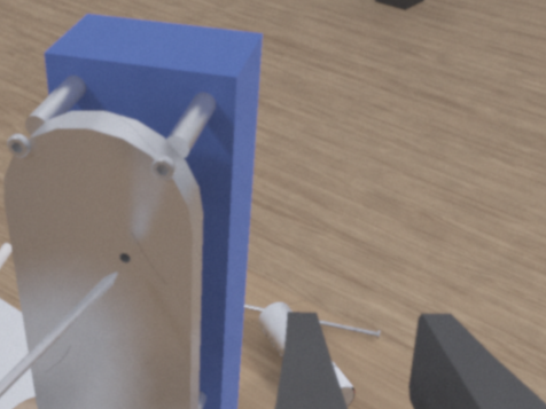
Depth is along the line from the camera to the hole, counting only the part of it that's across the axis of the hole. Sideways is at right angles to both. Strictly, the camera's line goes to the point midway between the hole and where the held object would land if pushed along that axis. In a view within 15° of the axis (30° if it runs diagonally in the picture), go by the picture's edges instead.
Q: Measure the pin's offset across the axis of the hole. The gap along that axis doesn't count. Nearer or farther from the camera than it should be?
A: nearer
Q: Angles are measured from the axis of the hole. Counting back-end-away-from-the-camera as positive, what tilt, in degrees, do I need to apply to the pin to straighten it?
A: -5 degrees
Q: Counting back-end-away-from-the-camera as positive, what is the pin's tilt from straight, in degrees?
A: 5 degrees
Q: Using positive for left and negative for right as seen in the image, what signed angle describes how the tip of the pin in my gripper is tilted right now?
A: -11°
